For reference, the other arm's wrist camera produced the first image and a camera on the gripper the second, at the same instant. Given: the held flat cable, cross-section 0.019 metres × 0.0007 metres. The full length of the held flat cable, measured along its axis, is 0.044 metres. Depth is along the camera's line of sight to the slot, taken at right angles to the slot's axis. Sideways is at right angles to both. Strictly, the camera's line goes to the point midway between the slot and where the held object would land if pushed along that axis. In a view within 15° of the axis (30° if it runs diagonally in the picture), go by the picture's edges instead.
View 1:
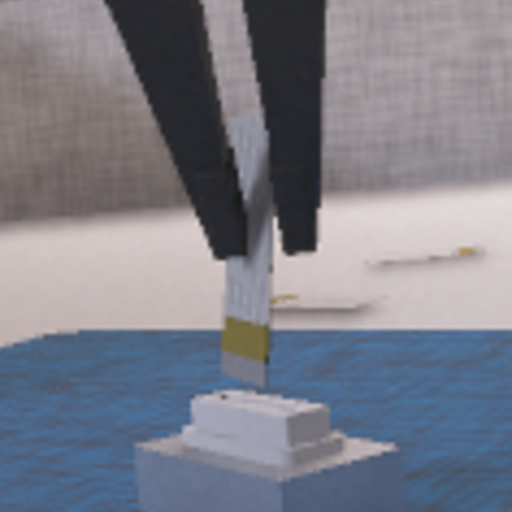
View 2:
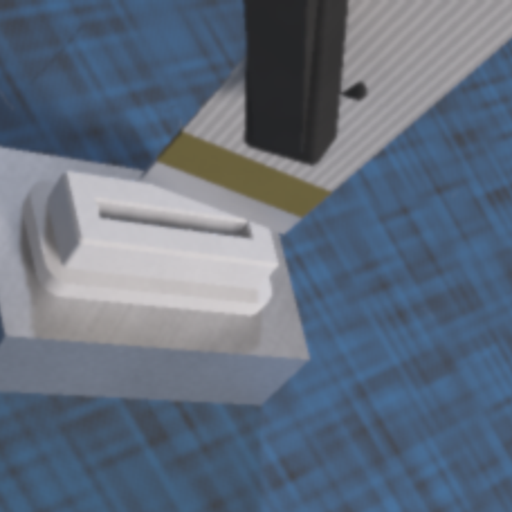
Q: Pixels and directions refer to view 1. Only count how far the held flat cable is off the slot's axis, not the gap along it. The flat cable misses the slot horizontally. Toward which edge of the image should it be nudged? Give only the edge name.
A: right
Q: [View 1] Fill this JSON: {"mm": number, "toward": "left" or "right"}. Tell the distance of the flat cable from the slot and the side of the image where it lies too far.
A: {"mm": 1.8, "toward": "left"}
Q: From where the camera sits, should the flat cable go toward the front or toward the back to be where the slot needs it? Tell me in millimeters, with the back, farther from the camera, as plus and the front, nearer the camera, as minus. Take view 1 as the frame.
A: -2.7 mm
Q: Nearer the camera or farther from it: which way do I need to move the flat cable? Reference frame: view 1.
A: Nearer the camera.
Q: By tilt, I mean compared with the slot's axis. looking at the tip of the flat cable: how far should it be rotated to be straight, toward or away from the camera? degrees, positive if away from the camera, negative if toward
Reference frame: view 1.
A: +3°
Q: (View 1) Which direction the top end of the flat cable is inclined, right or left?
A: It is inclined to the right.
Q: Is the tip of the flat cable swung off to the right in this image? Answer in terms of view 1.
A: No.
